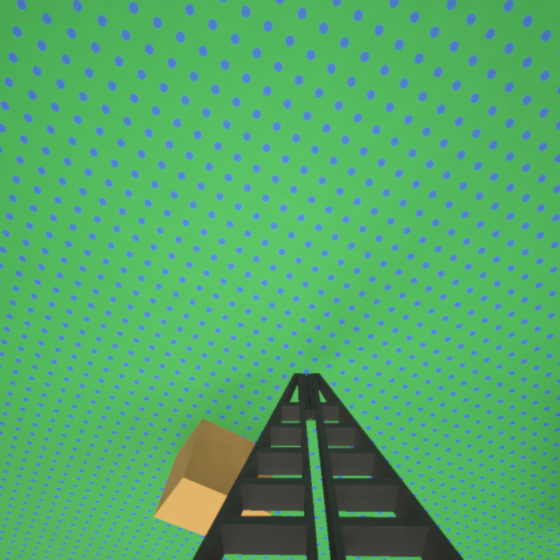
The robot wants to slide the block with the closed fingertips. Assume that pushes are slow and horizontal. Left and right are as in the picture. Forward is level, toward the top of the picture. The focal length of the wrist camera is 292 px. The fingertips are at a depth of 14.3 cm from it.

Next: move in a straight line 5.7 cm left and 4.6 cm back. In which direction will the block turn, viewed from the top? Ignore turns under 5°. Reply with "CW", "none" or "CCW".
CCW

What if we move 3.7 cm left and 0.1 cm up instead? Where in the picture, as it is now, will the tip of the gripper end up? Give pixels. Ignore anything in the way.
(231, 378)
